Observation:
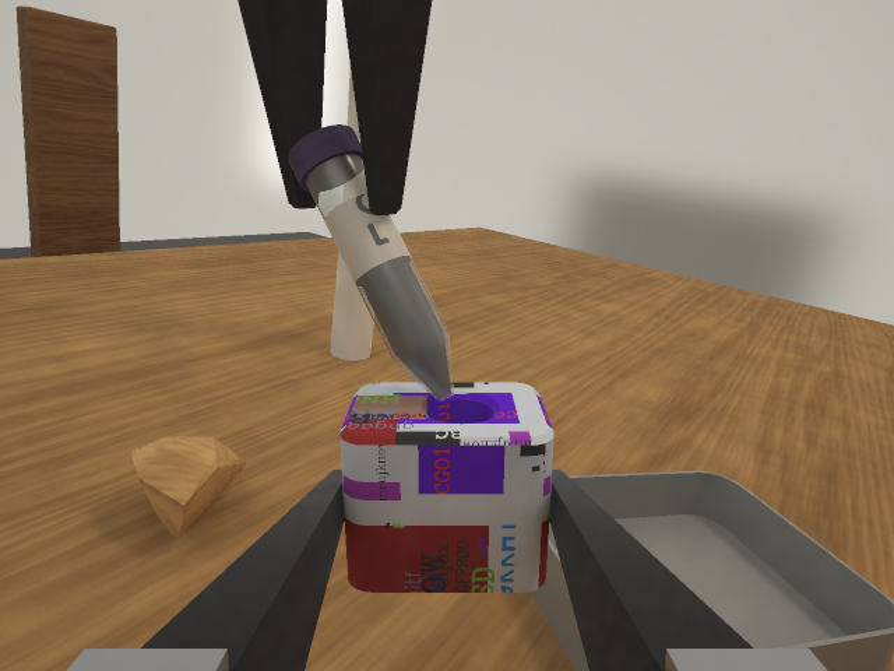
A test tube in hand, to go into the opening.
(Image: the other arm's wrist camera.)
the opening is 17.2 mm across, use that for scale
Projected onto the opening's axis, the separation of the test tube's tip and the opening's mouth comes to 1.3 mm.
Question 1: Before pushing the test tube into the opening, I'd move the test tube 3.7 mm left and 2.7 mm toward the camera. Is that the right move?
No. That move goes the wrong way. Swing the test tube's rear end 27° right and 23° toward the camera, pivoting on its tip. Move the test tube 3.7 mm right and 2.7 mm toward the camera. Then guide it straight in.
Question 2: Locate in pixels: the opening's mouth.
[460, 407]
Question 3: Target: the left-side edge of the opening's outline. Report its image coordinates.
[427, 406]
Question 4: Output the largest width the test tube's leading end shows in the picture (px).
16 px
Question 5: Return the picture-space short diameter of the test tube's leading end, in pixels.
0 px
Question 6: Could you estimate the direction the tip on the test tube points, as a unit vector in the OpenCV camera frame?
[0.45, 0.89, -0.10]
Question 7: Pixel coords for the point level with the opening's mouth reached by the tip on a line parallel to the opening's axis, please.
[446, 402]
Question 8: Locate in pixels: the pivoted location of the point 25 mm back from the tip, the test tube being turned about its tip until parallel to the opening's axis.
[446, 305]
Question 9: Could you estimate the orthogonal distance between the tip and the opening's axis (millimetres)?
4.5 mm
